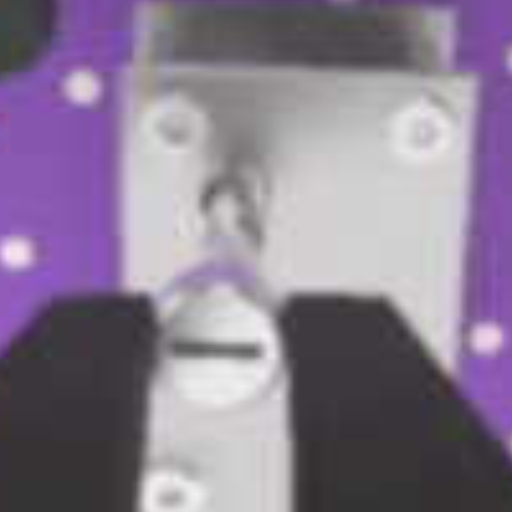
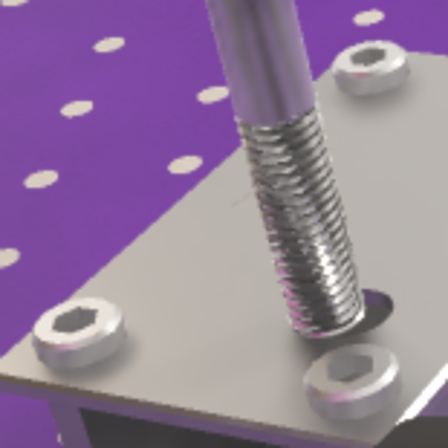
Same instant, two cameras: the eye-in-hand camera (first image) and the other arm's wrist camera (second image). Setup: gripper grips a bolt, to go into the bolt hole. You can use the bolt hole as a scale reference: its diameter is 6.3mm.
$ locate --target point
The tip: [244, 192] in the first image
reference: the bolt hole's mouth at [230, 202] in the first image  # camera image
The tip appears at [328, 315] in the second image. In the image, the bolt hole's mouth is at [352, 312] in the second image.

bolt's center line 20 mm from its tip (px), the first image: [231, 266]
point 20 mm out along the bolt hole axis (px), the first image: [227, 287]
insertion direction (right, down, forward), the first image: [0.00, -0.37, 0.93]
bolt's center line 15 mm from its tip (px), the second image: [287, 153]
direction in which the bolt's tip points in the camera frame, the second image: [0.07, 0.80, 0.59]
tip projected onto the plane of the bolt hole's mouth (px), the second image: [328, 319]
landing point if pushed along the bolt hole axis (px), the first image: [244, 191]

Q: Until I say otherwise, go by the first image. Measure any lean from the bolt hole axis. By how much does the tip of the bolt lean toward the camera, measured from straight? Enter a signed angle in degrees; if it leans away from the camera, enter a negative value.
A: -2.9°

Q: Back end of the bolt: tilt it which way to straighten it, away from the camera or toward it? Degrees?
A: Away from the camera, 2.9°

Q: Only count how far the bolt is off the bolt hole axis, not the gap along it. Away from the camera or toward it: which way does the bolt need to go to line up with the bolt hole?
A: away

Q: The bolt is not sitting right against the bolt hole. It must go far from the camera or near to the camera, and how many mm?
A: Far from the camera, by 1 mm.

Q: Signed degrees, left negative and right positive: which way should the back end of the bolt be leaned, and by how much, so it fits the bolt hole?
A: +3.1°
